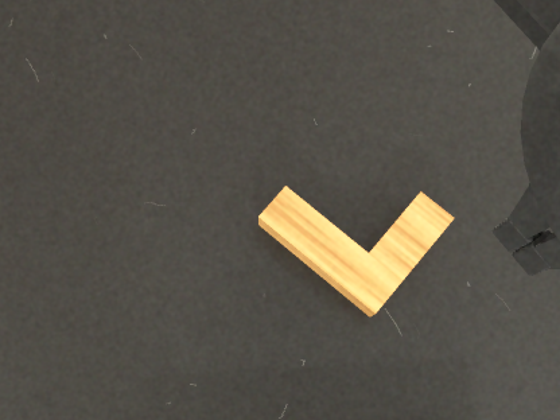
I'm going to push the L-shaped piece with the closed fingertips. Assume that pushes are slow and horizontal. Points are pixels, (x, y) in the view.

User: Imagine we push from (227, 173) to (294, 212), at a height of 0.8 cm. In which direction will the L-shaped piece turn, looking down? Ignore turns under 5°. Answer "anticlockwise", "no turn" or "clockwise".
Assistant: no turn
